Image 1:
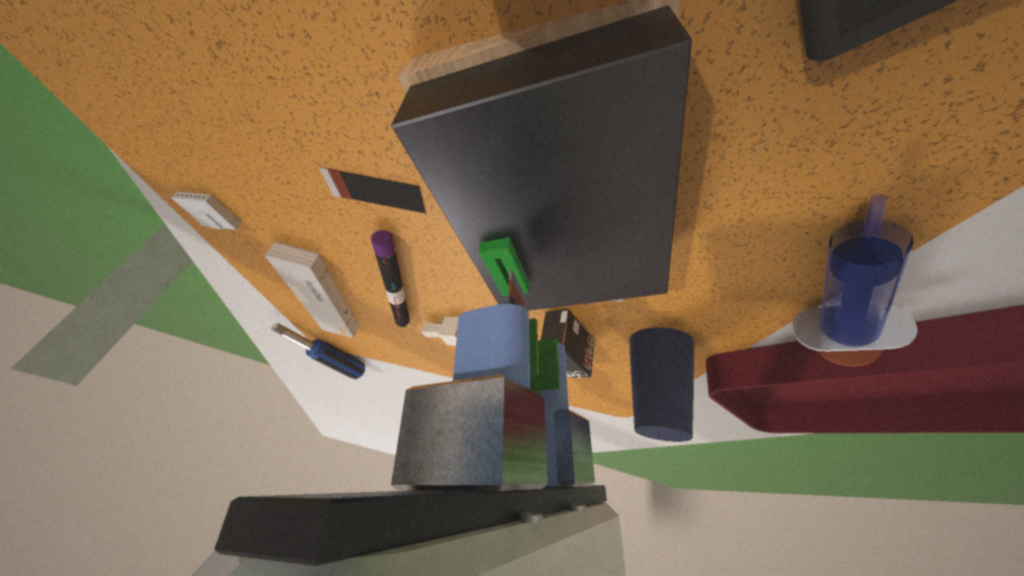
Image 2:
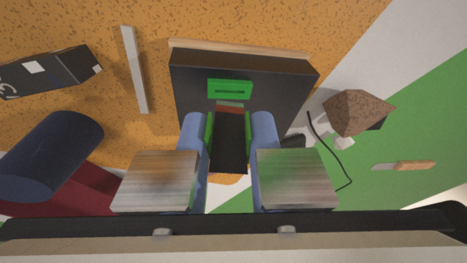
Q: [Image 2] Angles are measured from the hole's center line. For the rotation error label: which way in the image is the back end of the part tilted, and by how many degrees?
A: Left, 7°
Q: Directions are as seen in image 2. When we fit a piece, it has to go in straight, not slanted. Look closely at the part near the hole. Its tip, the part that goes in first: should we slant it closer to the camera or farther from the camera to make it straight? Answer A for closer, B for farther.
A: A
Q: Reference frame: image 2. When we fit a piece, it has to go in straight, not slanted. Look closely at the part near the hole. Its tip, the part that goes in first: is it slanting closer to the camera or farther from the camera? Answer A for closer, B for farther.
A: B
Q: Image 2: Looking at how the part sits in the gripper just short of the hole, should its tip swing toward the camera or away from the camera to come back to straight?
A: Its tip should swing 2° toward the camera.
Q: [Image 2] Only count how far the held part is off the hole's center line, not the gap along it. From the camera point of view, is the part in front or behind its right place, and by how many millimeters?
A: Behind, 4.5 mm
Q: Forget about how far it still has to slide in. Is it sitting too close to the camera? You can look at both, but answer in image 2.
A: No
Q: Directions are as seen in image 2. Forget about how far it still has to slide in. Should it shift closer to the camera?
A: Yes
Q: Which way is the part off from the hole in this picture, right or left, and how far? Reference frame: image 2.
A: Left, 1.2 mm
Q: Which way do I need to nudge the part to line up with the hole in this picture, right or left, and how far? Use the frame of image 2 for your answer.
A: Right, 1.2 mm
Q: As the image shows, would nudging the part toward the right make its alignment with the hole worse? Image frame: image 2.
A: No
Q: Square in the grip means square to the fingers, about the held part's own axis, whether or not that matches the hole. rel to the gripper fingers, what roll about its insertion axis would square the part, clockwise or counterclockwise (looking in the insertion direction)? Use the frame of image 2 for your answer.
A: counterclockwise
